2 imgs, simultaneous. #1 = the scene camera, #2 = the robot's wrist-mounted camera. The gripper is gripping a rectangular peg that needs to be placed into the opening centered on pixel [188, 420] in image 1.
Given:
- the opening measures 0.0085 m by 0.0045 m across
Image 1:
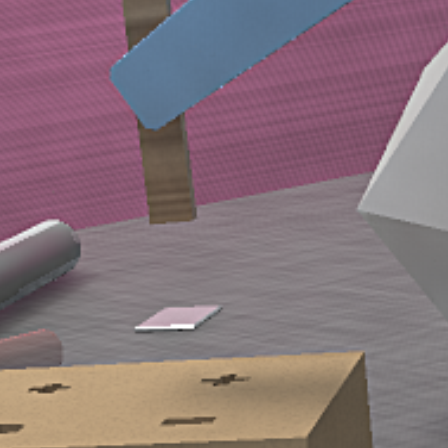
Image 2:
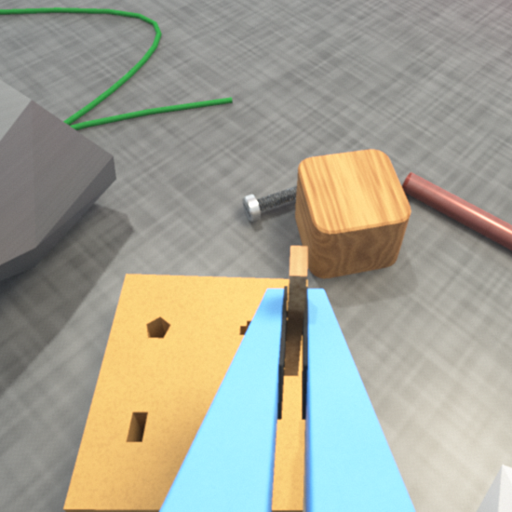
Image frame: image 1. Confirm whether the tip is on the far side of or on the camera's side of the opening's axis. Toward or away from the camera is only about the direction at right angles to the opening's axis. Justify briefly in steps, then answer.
Image 1: tip at [173, 221], opening at [188, 420]
Image 2: tip at [291, 362], opening at [137, 426]
Let g be the gap along the axis, d the offset away from image 1's camera, and s the offset to the right in image 1
s ≈ 0.8 mm
In image 1 it looks 34.6 mm out along the axis: 0.98 g + 0.21 d = 34.6
In image 2 it looks 41.3 mm across the axis (right is positive): 0.93 d - 0.38 s = 41.3
Solving: g = 25.7 mm, d = 44.7 mm
Answer: far side
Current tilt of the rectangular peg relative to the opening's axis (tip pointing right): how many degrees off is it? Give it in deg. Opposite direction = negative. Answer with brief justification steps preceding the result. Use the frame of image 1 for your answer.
Tip at [173, 221]
30 mm back along its center line: [152, 49]
If it were straight, that would be at [156, 49]
The difference has a component of 4.3 px left
At about 5.8 px/mm, that's 4.3 / 5.8 = 0.7 mm
Its top leans asin(0.7 / 30) = 1° that way, so its tip points right
Answer: 1
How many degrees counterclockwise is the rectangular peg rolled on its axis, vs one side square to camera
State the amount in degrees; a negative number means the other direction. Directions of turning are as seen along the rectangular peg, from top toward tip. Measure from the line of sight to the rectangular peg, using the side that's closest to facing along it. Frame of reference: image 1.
-13
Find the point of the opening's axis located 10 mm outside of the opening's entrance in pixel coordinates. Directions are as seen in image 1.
[182, 358]
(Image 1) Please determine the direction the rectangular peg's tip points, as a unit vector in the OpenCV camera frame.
[0.13, 0.98, 0.12]
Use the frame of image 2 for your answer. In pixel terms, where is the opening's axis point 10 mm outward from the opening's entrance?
[131, 414]
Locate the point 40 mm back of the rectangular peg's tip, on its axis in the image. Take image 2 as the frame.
[297, 284]
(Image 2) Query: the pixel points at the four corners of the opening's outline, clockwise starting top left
[132, 411], [148, 412], [142, 442], [126, 442]
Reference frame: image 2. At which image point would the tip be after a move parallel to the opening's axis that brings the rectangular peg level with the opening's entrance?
[288, 397]
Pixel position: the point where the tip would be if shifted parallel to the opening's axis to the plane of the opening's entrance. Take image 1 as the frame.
[188, 365]
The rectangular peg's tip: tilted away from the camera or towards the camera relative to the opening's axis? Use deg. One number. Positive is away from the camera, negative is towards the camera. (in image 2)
-1
